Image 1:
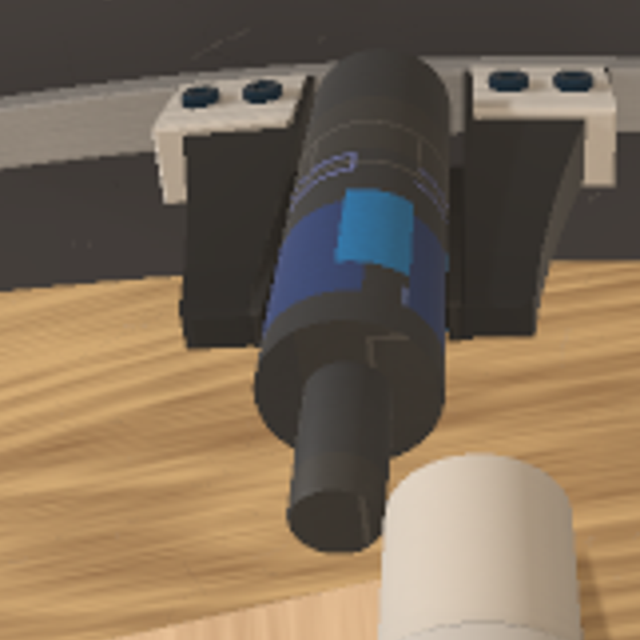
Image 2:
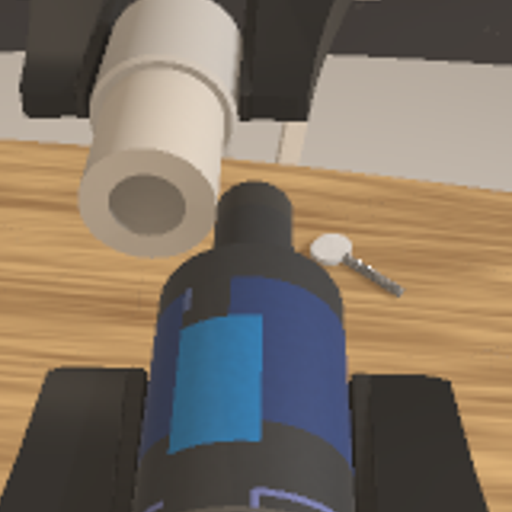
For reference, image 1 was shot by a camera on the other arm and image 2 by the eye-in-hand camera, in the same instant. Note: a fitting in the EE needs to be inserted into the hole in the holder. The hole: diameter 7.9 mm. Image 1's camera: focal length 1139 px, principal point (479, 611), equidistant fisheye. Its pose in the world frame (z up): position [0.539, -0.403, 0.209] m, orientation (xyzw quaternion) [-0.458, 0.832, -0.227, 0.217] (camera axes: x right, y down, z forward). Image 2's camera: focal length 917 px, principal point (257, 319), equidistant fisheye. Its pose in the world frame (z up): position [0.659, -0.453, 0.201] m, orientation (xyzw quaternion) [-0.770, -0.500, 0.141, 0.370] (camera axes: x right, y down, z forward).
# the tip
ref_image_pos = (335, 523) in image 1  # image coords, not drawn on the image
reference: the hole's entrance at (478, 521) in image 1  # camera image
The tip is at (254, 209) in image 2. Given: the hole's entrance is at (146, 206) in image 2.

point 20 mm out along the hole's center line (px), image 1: (476, 351)
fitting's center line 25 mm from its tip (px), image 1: (356, 320)
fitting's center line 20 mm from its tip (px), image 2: (249, 359)
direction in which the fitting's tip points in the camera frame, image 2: [0.02, -0.72, 0.70]
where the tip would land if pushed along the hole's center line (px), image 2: (254, 208)
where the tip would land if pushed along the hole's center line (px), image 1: (335, 525)
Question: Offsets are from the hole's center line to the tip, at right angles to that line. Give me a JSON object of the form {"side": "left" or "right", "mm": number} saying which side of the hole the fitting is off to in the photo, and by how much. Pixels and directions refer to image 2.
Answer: {"side": "right", "mm": 11}
